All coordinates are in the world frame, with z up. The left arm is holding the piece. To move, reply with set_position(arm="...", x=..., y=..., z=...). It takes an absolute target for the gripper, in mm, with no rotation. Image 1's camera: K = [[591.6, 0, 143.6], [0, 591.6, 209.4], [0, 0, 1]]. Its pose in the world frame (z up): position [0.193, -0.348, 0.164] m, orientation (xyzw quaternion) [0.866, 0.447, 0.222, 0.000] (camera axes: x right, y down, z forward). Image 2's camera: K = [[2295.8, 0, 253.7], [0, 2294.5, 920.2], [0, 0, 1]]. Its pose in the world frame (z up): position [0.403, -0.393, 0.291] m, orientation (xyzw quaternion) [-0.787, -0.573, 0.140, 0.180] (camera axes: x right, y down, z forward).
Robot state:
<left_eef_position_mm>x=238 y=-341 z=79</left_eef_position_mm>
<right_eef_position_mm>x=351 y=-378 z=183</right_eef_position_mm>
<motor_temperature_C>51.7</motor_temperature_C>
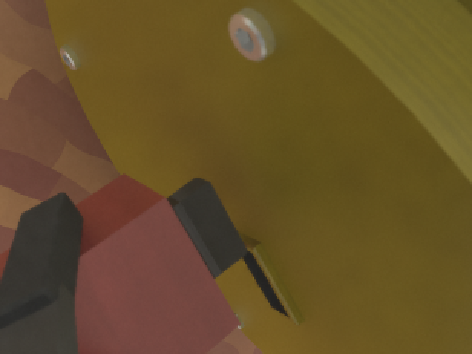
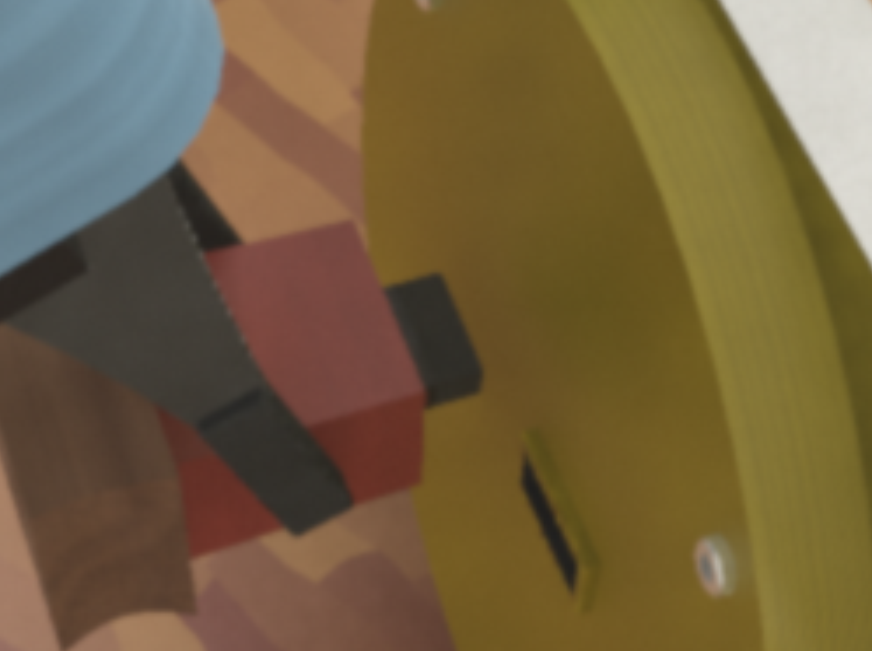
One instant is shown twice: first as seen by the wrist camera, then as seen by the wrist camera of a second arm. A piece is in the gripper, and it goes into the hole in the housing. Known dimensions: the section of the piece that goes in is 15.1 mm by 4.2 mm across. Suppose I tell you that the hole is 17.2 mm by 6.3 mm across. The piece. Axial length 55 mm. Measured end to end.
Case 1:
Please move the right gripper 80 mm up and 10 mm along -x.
set_position(arm="right", x=341, y=-378, z=263)
